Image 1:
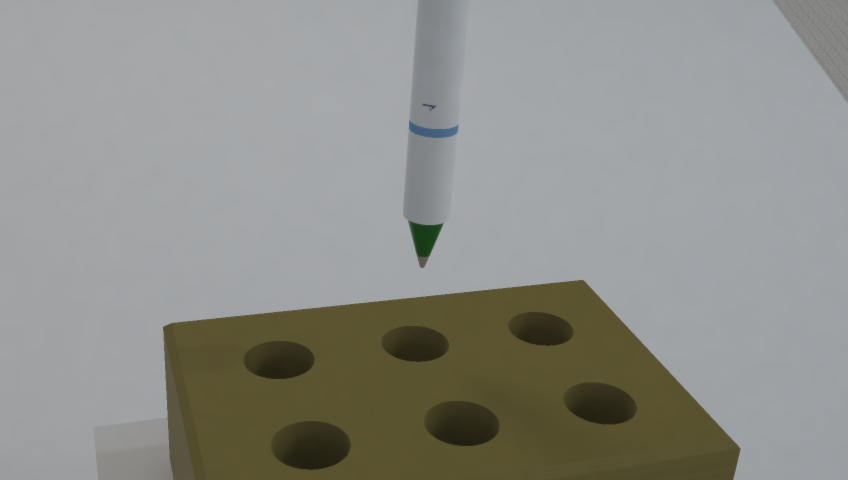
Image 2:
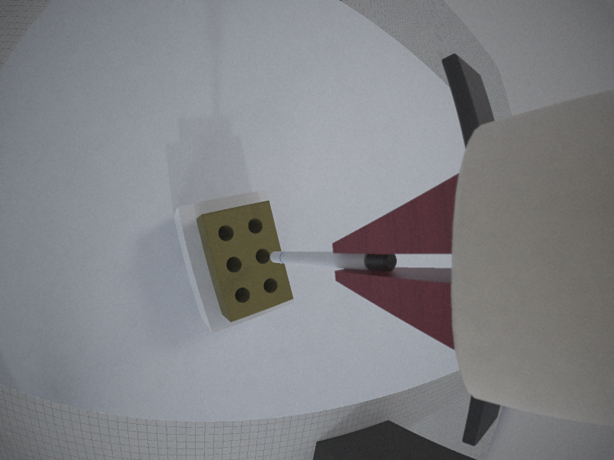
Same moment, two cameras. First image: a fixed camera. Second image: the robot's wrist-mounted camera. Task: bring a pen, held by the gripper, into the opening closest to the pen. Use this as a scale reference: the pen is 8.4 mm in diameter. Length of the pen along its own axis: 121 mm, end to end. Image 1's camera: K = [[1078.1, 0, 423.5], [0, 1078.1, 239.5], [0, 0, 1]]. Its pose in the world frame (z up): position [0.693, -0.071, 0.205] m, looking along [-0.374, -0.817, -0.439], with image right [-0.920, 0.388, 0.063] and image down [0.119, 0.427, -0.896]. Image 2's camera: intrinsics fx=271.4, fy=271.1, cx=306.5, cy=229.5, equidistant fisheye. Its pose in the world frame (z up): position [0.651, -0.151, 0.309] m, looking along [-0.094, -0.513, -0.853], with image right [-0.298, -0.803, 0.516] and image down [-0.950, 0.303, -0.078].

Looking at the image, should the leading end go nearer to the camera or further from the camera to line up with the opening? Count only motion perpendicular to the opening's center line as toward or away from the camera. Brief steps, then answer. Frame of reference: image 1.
Image 1: leading end at [422, 266], opening at [415, 343]
Image 2: leading end at [269, 256], opening at [262, 256]
Let g be the gap along the axis, d the offset away from image 1's camera, and s the offset to the right in image 1
s ≈ 0.3 mm
In image 1 it looks 13.8 mm out along the axis: 0.85 g + 0.52 d = 13.8
In image 2 it looks 5.4 mm out along the axis: 0.37 g + 0.93 d - 0.05 s = 5.4
Solving: g = 16.8 mm, d = -0.8 mm
Answer: further
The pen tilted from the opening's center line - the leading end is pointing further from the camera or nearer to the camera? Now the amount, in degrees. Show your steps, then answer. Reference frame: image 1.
Leading end at [422, 266]
30 mm back along its center line: [434, 109]
If it were straight, that would be at [433, 109]
The difference has a component of 0.1 px further from the camera
At about 1.96 px/mm, that's 0.1 / 1.96 = 0.1 mm
Its rear end leans asin(0.1 / 30) = 0° that way
Answer: 0°
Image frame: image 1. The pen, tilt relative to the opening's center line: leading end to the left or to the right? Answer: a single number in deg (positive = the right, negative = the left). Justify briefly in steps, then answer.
Leading end at [422, 266]
30 mm back along its center line: [434, 109]
If it were straight, that would be at [433, 109]
The difference has a component of 1.7 px to the right
At about 5.93 px/mm, that's 1.7 / 5.93 = 0.3 mm
Its rear end leans asin(0.3 / 30) = 1° that way, so its leading end points to the left
Answer: -1
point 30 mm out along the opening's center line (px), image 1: [425, 197]
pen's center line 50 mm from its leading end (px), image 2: [302, 258]
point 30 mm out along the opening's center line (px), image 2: [278, 256]
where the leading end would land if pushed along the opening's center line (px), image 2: [261, 256]
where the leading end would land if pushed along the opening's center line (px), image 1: [416, 345]
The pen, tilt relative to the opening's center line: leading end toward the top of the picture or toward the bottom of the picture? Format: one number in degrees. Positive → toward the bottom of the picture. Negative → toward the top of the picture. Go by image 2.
-1
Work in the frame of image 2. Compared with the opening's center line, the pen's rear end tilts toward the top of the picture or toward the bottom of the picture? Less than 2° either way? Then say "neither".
neither
